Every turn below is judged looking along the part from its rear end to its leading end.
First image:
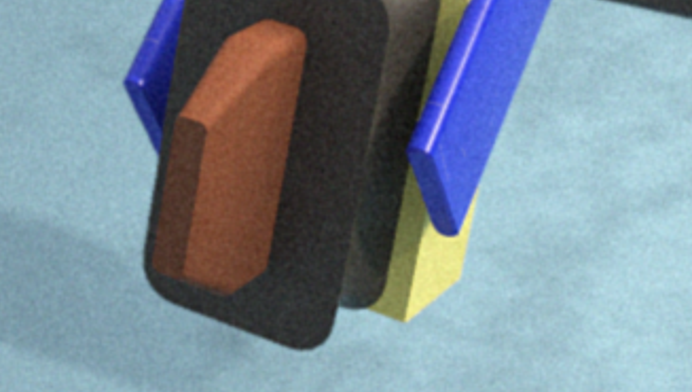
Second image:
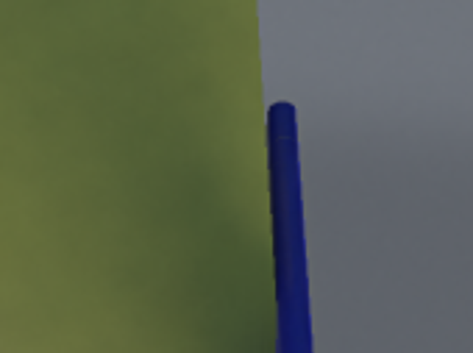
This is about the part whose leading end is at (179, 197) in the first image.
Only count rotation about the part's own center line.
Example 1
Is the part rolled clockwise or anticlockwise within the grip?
Anticlockwise
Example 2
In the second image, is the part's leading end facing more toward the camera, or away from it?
Away
